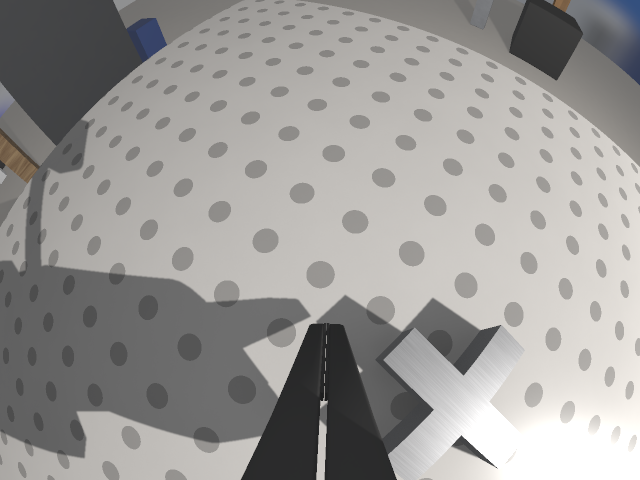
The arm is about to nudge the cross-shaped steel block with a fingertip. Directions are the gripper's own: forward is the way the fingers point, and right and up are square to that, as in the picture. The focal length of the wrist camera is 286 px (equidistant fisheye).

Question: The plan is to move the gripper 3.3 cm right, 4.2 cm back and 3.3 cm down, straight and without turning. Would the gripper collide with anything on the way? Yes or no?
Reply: Yes
